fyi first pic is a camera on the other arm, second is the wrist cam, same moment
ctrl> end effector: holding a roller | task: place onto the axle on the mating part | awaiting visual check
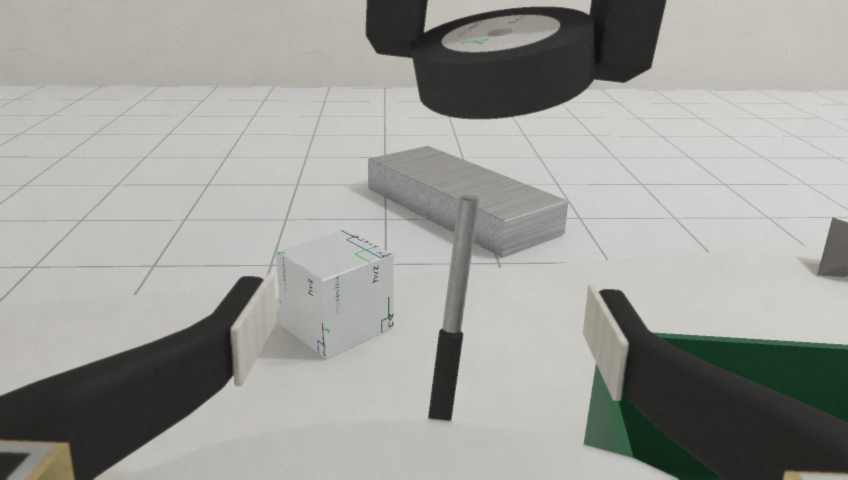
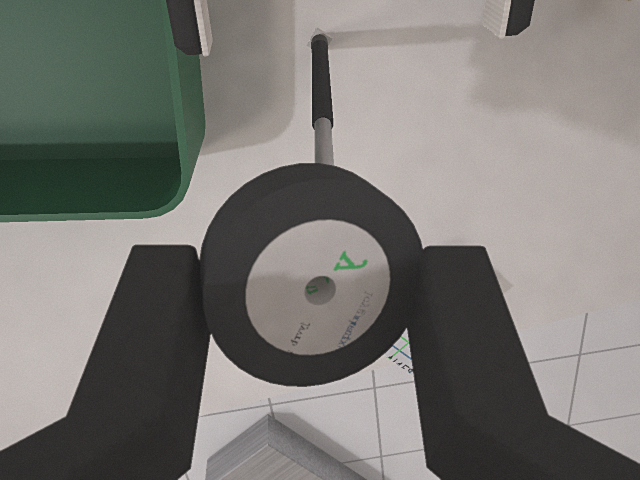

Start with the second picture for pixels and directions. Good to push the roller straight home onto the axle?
No. Swing the roller's rear end 15° left and 15° farther from the camera, pivoting on its leading end. Shift the roller 4.4 mm right. Then guide it straight on.
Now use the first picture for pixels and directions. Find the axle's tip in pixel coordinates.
[469, 196]
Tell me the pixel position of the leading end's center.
[505, 86]
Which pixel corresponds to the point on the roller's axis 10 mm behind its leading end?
[500, 37]
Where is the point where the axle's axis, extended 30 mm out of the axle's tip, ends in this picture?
[488, 54]
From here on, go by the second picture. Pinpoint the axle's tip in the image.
[325, 189]
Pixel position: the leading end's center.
[303, 262]
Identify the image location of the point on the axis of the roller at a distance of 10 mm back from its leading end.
[318, 287]
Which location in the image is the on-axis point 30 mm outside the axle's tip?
[329, 284]
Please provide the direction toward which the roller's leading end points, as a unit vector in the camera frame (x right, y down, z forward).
[-0.27, -0.36, 0.89]
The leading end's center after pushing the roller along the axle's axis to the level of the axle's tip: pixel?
[304, 189]
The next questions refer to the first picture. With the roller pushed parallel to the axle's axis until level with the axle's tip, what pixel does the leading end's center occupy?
[489, 199]
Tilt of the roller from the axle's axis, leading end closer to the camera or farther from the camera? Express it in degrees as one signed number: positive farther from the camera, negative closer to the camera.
16
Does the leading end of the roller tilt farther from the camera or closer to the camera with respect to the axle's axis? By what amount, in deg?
16° farther
